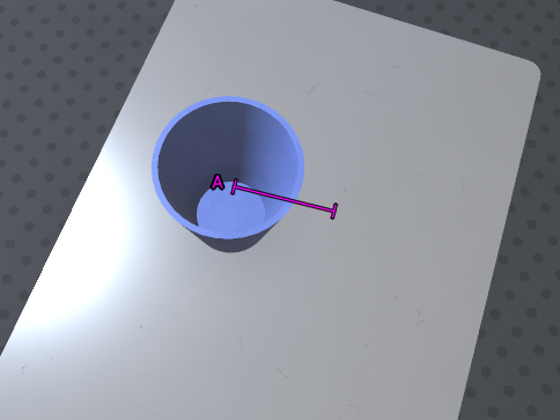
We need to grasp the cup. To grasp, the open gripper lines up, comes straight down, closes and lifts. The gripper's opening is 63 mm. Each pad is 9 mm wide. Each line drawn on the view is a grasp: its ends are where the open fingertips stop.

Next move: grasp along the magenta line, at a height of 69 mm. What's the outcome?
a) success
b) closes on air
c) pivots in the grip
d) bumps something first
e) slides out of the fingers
a
